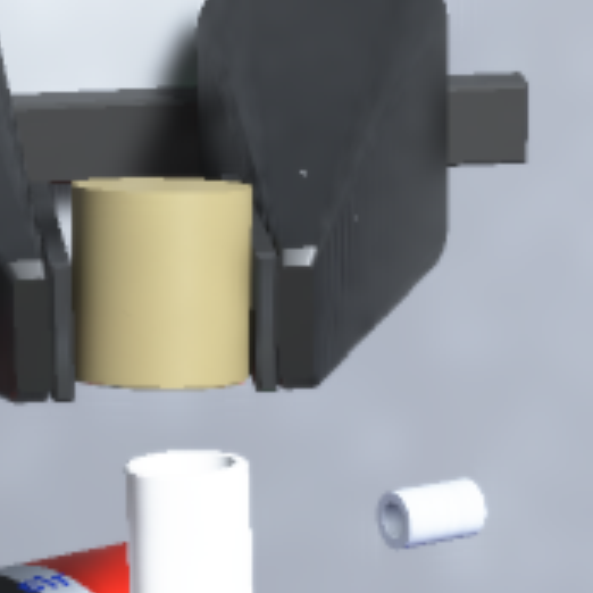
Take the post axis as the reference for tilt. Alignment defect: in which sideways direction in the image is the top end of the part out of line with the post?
Right
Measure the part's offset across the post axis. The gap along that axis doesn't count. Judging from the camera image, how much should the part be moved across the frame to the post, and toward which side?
2.4 mm toward the right
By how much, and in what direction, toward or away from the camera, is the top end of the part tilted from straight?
3.3° away from the camera
